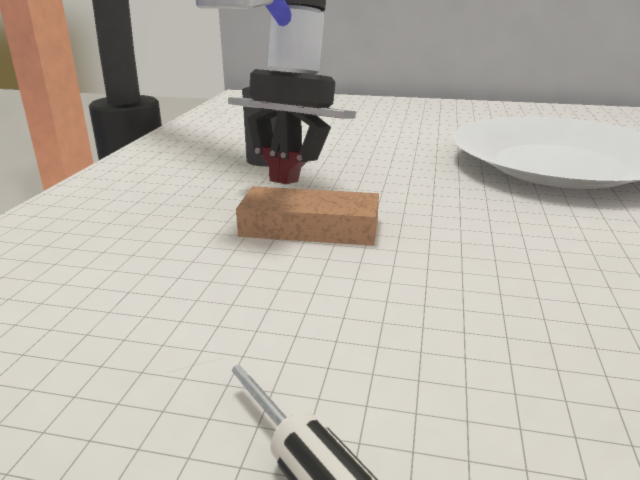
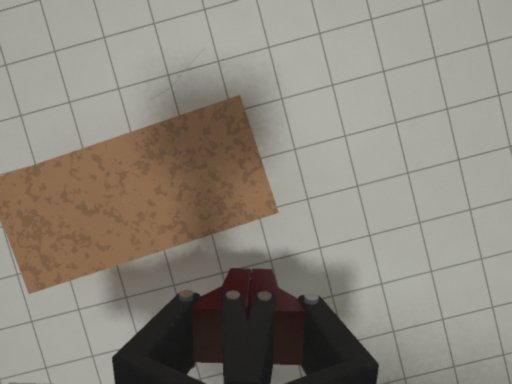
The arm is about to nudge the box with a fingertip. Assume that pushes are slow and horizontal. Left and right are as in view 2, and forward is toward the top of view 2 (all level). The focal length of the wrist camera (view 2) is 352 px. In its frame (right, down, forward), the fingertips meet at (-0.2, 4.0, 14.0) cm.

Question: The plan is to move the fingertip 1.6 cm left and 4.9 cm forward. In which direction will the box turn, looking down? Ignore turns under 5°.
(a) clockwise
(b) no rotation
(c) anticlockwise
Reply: c
